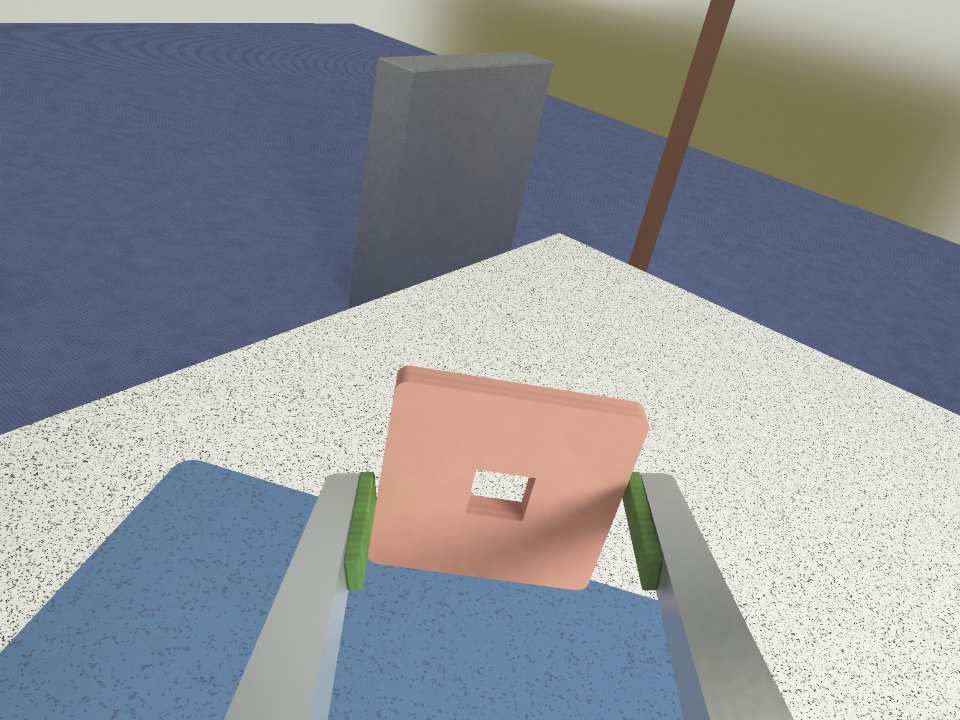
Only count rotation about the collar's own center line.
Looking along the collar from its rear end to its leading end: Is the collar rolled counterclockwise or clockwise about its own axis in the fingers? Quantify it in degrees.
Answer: Clockwise, 10.9°
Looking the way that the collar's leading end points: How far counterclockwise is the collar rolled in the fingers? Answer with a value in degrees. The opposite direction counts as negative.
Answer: -10.9
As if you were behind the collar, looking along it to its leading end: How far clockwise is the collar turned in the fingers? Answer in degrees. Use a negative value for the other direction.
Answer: 10.9
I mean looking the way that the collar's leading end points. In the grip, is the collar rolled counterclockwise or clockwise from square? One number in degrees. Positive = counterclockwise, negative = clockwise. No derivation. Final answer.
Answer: -10.9
